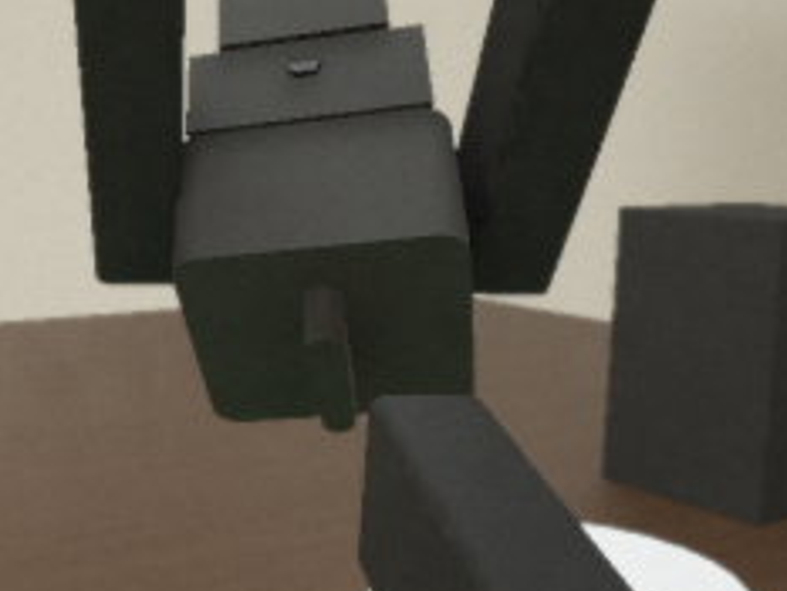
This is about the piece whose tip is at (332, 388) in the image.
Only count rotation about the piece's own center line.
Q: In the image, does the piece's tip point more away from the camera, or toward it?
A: Toward
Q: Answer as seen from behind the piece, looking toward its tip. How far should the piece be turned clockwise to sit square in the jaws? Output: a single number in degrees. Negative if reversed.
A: -11.1
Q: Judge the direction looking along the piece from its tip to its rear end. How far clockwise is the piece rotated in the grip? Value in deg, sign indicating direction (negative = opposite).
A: -11.1
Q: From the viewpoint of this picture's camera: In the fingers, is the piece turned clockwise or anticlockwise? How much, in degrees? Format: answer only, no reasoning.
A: 11.1° anticlockwise
